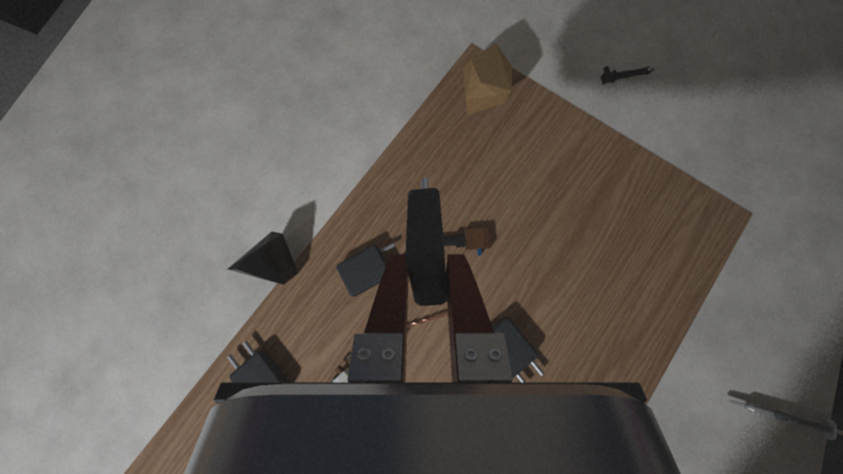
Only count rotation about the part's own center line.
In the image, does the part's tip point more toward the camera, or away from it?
away
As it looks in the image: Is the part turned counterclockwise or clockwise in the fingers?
counterclockwise
